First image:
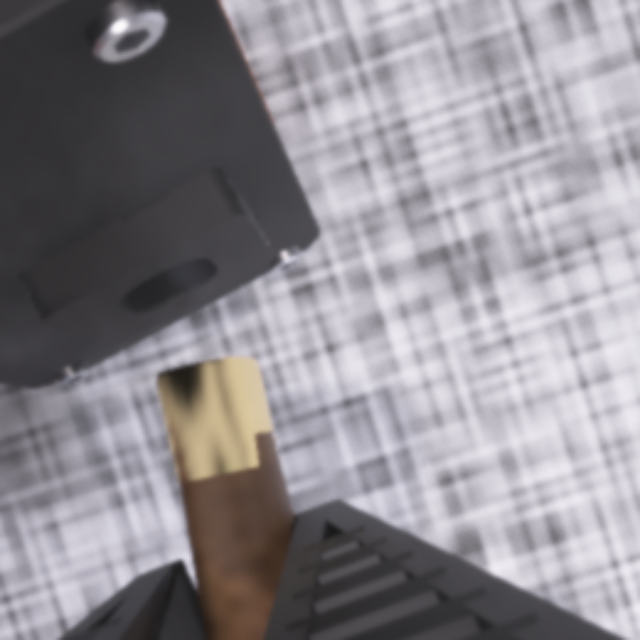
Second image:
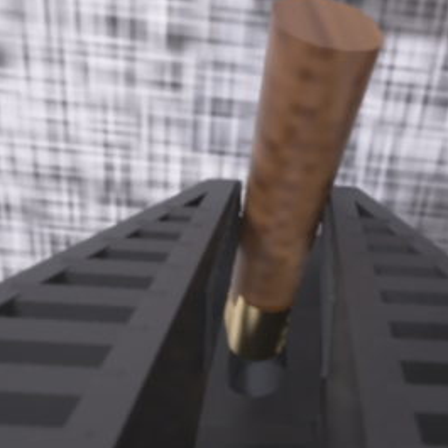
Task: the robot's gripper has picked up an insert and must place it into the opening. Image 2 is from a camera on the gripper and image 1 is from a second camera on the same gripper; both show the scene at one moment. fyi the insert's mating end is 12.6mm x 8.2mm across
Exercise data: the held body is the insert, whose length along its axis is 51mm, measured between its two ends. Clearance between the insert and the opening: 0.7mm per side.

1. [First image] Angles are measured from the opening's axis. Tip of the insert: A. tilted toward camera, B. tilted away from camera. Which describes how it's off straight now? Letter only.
A

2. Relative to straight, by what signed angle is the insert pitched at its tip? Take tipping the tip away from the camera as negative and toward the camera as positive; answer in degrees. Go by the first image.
+3°

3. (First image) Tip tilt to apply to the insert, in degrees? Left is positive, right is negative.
+15°

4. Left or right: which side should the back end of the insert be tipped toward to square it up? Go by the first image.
Right

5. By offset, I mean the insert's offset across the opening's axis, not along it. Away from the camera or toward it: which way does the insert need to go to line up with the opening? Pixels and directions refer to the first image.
away

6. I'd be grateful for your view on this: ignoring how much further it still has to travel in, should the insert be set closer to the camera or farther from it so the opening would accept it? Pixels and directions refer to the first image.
farther
